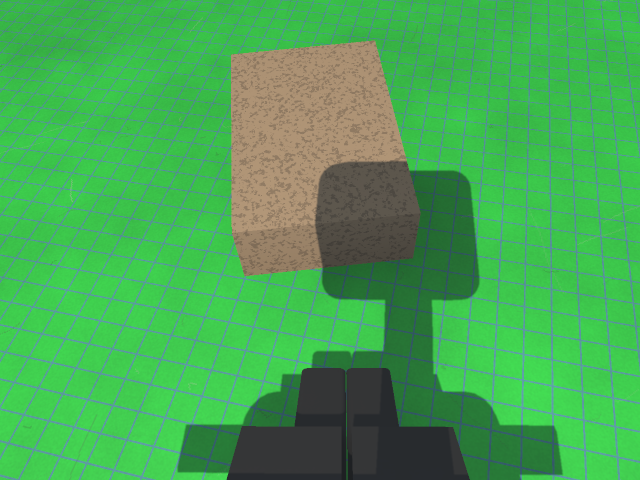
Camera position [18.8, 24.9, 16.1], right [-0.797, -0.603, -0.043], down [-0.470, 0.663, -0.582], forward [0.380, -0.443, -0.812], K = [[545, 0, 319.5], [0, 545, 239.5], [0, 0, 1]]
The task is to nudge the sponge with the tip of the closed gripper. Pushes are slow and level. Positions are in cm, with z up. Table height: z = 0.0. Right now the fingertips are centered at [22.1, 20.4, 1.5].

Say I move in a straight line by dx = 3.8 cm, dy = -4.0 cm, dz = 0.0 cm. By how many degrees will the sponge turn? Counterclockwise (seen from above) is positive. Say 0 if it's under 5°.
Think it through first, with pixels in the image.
The push goes from [345, 380] to [324, 224].
In the image, it goes mostly up.
The center of mass is at [315, 148].
The push's line passes through the center of mass.
Pushing up, through the center of mass, slides it with almost no turn.
Answer: 0

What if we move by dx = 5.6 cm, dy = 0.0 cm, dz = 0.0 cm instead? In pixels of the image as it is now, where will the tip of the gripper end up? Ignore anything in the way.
[199, 280]

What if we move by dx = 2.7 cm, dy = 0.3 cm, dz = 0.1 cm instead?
[263, 336]

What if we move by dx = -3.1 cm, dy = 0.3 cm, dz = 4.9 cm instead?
[473, 388]
